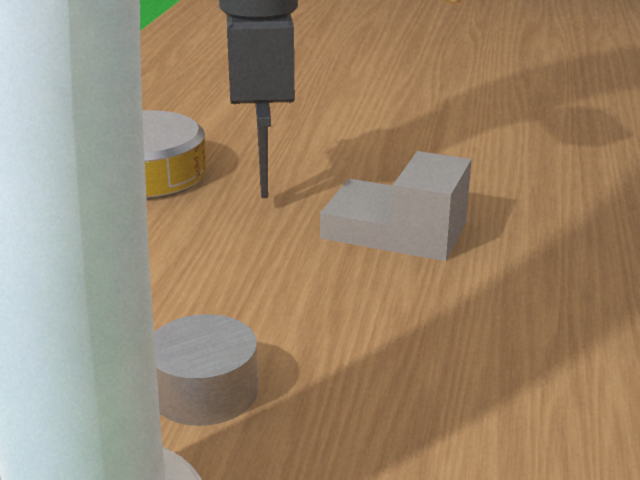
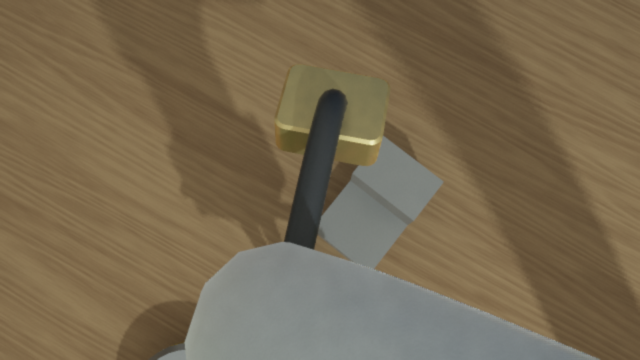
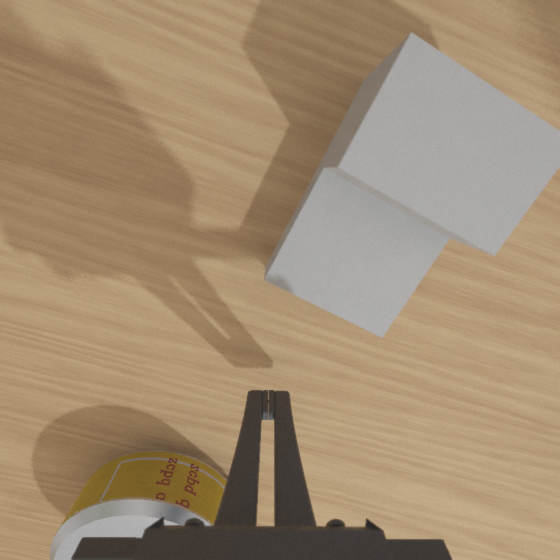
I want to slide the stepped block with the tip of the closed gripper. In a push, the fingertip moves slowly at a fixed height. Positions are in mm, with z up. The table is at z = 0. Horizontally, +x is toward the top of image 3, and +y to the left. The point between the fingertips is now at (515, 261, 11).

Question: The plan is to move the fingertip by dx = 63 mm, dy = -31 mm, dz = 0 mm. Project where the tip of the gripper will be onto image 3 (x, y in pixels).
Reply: (345, 257)

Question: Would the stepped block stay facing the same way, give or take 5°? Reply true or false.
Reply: true

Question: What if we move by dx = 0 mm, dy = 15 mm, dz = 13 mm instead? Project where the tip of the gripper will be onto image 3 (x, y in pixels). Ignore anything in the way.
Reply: (232, 412)

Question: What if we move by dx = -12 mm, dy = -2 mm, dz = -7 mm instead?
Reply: (272, 406)

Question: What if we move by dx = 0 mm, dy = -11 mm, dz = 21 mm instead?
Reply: (295, 427)
